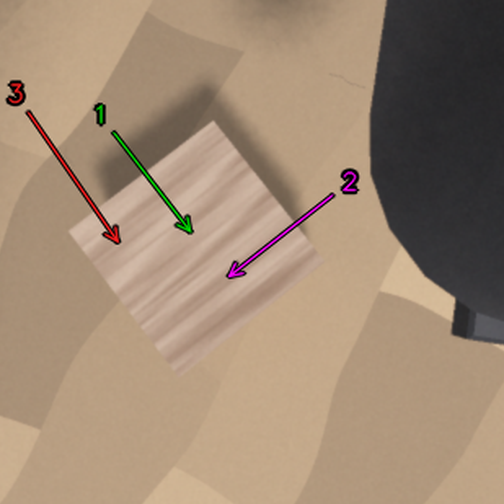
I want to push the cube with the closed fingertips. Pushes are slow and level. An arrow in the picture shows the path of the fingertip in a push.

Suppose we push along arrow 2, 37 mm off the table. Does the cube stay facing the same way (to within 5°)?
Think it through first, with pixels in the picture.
The push goes from (332, 195) to (229, 276).
In the picture, it goes mostly left.
The center of mass is at (208, 251).
The push's line passes below the center of mass.
Pushing left, below the center of mass, turns it clockwise.
Answer: No
